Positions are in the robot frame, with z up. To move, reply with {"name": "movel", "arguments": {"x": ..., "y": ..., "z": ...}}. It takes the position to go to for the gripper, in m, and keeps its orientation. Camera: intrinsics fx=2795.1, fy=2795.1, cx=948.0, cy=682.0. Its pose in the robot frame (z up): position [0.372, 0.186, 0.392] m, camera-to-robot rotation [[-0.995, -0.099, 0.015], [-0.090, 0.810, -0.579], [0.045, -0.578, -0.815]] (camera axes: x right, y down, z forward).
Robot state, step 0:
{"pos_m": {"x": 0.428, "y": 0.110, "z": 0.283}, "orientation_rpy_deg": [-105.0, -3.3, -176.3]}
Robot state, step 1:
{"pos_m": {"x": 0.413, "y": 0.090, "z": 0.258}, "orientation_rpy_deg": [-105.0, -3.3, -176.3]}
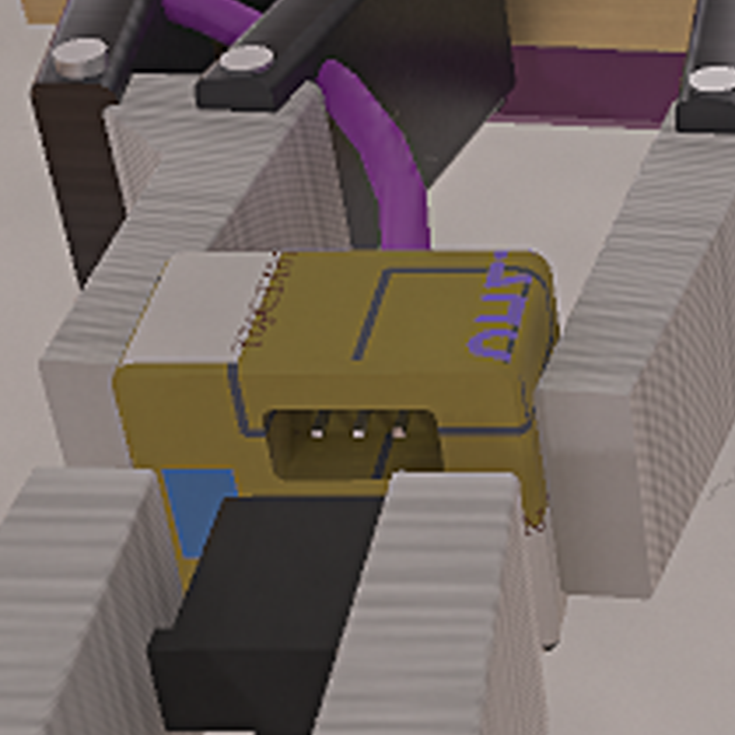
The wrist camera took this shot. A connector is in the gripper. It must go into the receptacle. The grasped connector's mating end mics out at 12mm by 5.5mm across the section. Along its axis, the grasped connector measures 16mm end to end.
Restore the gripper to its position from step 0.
{"name": "movel", "arguments": {"x": 0.428, "y": 0.110, "z": 0.283}}
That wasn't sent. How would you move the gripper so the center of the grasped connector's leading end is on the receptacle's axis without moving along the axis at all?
{"name": "movel", "arguments": {"x": 0.418, "y": 0.094, "z": 0.244}}
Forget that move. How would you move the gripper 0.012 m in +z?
{"name": "movel", "arguments": {"x": 0.413, "y": 0.090, "z": 0.270}}
